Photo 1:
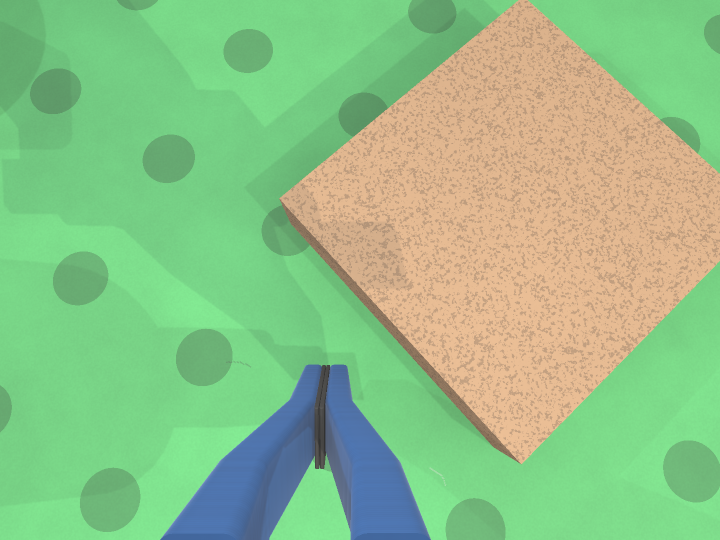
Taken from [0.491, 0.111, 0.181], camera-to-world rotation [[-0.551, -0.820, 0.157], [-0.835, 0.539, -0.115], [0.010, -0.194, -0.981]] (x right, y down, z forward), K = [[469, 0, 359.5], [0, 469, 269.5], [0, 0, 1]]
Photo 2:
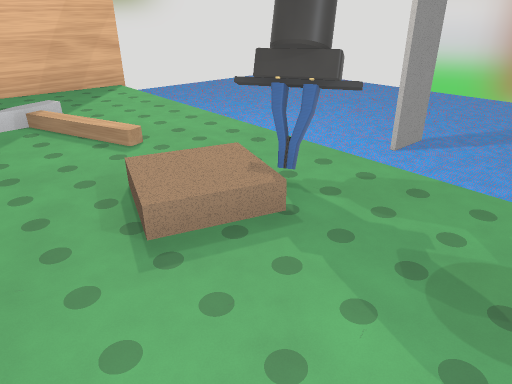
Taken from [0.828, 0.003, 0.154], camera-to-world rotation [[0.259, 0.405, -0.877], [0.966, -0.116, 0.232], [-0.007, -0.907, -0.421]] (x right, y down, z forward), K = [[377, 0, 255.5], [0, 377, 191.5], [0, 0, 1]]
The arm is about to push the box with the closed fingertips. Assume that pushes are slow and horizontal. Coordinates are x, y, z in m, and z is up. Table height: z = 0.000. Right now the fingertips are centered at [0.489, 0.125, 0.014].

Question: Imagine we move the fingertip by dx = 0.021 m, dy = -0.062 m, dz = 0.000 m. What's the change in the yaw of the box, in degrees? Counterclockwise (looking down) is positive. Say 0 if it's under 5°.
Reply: -11

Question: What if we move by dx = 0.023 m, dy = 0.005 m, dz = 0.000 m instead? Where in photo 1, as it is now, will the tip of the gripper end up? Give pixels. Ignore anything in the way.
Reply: [278, 341]
